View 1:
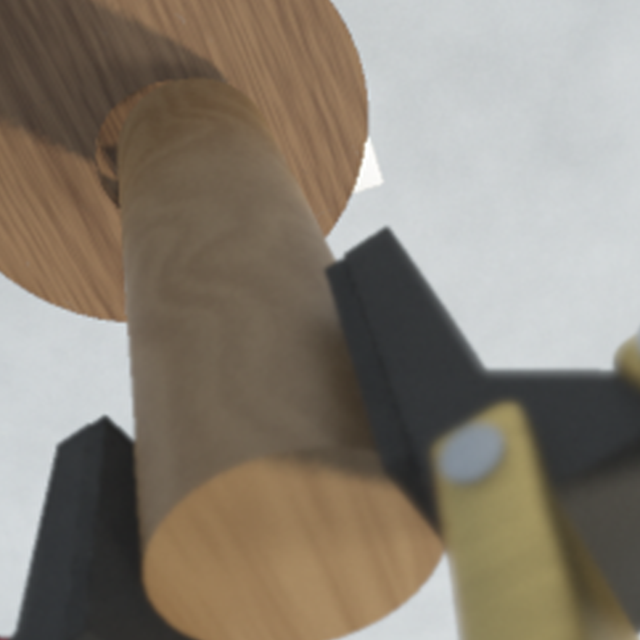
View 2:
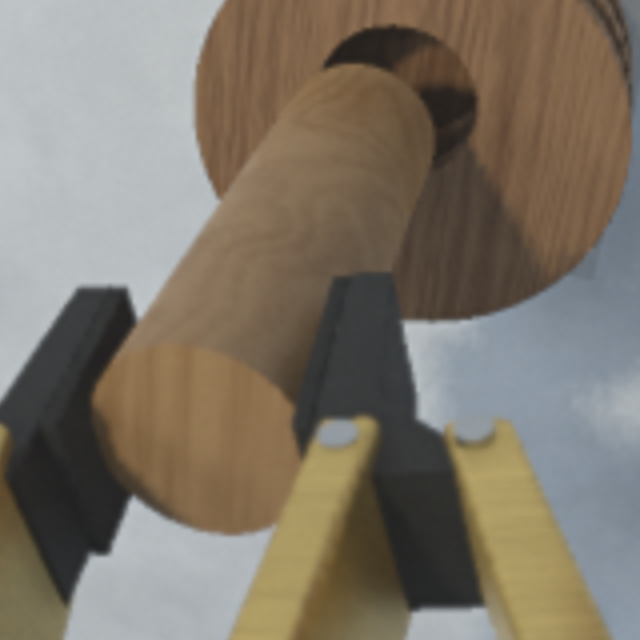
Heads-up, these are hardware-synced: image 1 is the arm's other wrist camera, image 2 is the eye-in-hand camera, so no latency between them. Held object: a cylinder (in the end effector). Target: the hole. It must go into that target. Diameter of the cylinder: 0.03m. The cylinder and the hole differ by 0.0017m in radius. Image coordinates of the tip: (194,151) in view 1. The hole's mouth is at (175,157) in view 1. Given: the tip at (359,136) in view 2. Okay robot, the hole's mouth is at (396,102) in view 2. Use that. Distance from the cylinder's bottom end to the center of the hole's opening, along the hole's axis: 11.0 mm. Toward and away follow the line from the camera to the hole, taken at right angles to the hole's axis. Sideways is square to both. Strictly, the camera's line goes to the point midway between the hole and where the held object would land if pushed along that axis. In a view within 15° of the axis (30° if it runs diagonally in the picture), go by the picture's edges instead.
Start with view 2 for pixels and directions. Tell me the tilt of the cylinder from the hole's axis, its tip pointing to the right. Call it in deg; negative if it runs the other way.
1.4
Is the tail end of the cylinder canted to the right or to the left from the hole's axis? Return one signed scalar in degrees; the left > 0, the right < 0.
1.4
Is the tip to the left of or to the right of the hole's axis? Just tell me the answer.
left
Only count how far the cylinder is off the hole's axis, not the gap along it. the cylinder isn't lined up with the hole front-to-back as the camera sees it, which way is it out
back, away from the camera
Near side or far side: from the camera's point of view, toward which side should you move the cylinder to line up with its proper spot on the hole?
Near side
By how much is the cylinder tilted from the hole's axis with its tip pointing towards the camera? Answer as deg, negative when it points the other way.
-2.0
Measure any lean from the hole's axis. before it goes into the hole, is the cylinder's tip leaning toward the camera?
no
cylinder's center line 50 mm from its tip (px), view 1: (230,283)
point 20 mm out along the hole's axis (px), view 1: (181,194)
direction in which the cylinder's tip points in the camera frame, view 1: [-0.08, -0.62, 0.78]
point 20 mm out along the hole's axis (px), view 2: (377,145)
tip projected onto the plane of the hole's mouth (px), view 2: (370,113)
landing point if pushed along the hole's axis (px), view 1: (190,133)
